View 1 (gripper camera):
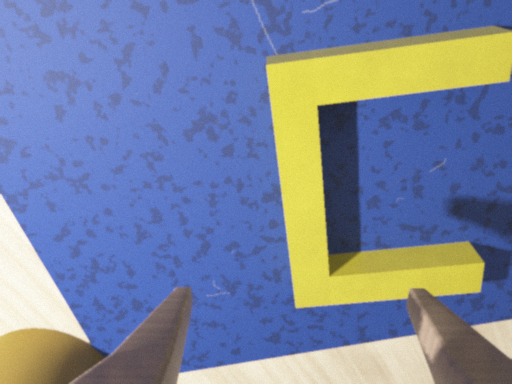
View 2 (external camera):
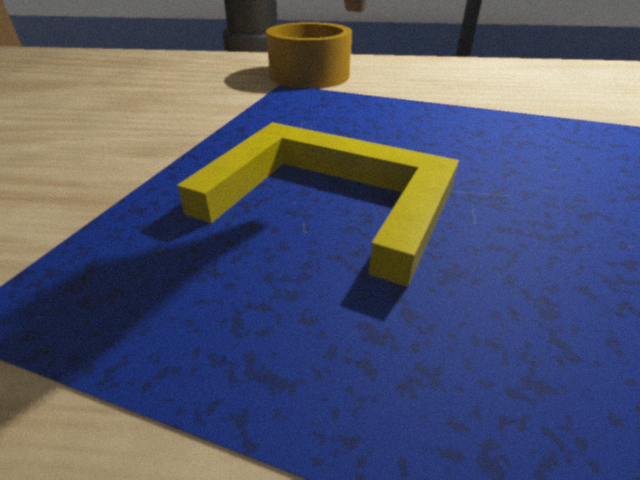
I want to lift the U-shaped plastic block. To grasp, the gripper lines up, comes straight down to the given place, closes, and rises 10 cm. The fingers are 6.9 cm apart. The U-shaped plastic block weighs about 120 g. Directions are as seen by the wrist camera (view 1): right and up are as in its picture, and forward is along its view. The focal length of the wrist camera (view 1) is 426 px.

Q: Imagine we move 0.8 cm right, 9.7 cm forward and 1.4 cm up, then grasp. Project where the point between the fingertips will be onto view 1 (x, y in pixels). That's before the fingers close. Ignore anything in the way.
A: (295, 226)

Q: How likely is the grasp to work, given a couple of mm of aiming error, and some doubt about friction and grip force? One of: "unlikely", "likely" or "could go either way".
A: likely

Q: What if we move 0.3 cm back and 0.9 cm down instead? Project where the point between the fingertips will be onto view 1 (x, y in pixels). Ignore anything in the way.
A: (300, 328)

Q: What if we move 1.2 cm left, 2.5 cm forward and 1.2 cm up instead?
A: (260, 249)

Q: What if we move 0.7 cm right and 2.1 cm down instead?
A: (321, 361)
